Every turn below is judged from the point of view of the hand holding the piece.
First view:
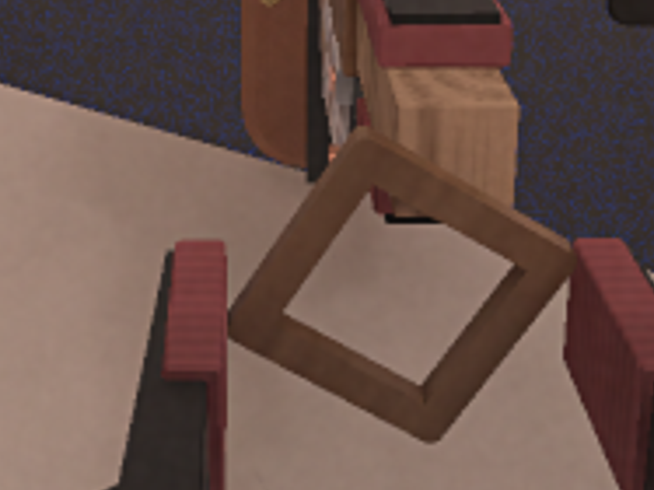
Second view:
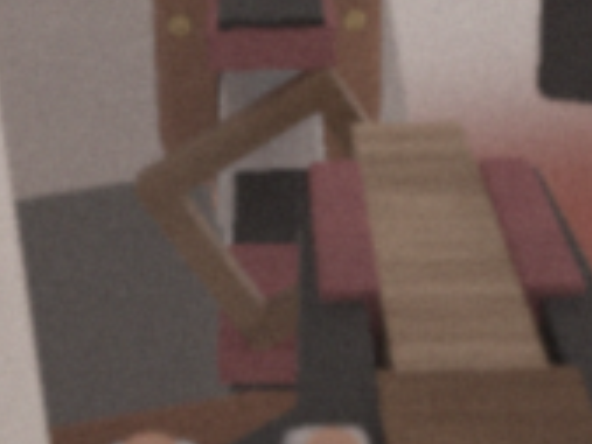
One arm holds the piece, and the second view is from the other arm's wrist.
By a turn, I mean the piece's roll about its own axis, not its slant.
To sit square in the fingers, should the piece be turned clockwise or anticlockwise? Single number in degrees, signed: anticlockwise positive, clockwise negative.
32
